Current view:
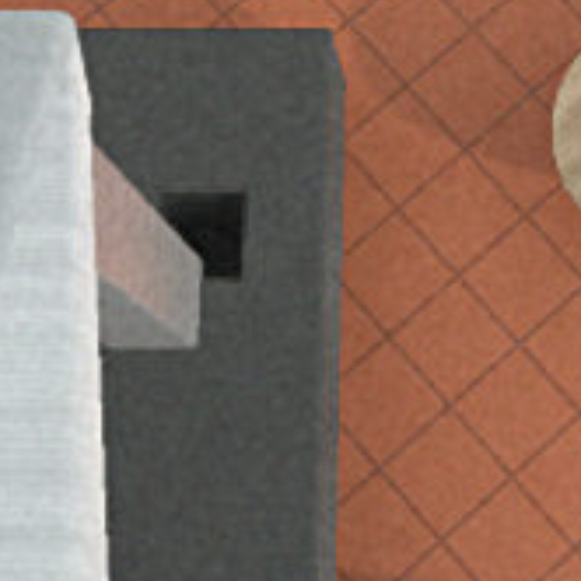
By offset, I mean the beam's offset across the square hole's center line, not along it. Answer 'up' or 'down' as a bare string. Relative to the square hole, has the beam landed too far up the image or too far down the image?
down
